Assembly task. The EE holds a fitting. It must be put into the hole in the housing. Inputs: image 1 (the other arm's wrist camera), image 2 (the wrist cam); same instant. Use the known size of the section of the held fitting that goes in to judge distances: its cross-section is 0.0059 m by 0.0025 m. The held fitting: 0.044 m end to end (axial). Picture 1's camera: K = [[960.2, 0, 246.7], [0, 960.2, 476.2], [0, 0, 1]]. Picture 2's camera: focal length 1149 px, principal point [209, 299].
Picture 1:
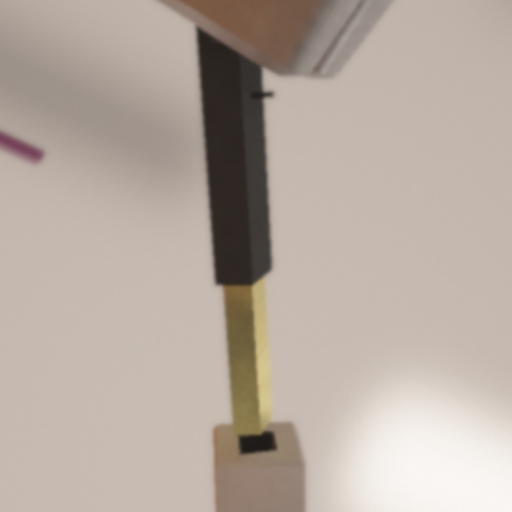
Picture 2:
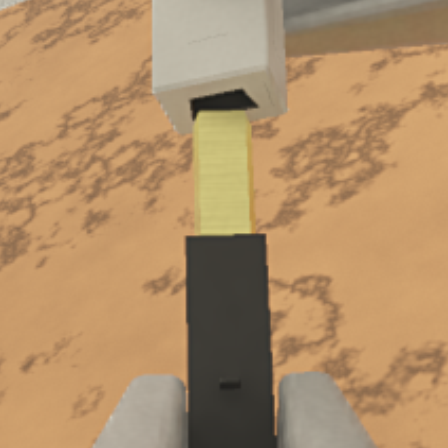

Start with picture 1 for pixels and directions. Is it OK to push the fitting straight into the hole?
Not yet. Twist the fitting 16.4 degrees counterclockwise, as seen from its rear end. Then slide it straight in.
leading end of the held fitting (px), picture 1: [254, 426]
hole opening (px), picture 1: [257, 441]
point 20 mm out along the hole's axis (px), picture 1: [251, 228]
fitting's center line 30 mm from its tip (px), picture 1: [232, 88]
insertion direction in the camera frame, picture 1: [0.03, 0.93, 0.37]
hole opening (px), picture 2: [220, 104]
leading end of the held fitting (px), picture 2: [221, 118]
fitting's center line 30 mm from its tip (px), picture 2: [230, 400]
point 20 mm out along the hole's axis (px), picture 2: [224, 279]
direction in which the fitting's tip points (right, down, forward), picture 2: [-0.02, -0.91, 0.42]
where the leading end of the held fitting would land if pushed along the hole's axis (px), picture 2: [221, 105]
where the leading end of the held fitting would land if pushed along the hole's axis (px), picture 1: [254, 441]
